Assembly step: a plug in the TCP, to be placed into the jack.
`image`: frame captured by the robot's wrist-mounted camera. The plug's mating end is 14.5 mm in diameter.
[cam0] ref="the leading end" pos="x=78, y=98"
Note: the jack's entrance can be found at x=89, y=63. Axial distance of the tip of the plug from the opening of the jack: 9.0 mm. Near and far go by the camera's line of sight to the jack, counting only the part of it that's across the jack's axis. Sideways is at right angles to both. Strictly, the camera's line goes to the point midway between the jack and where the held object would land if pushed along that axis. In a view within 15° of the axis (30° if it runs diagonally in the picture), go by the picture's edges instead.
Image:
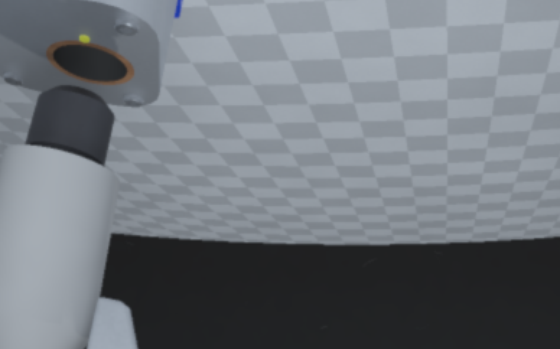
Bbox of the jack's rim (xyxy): [52, 44, 127, 81]
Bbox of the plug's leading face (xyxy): [52, 85, 105, 110]
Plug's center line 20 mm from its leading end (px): x=53, y=202
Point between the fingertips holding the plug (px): x=35, y=287
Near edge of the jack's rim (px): x=94, y=47
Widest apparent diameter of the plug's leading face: 55 px
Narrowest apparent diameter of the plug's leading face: 21 px
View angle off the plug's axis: 67°
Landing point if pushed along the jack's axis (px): x=89, y=54
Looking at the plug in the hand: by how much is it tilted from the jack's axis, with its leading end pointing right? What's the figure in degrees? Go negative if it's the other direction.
1
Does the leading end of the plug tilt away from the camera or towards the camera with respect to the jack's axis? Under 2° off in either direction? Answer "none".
none
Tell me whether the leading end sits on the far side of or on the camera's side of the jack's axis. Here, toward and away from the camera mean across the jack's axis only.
Camera's side
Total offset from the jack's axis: 3.9 mm
